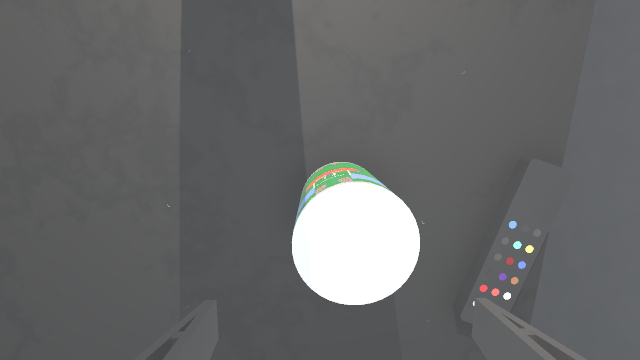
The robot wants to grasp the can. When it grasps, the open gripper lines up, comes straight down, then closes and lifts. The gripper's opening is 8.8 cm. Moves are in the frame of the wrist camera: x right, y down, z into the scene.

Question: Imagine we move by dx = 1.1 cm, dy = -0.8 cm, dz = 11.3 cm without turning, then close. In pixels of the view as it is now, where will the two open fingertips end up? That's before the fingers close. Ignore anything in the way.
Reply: (286, 236) and (410, 236)

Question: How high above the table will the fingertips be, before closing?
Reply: 7.0 cm

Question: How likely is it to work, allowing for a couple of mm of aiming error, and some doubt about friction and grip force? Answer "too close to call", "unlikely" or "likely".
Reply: likely
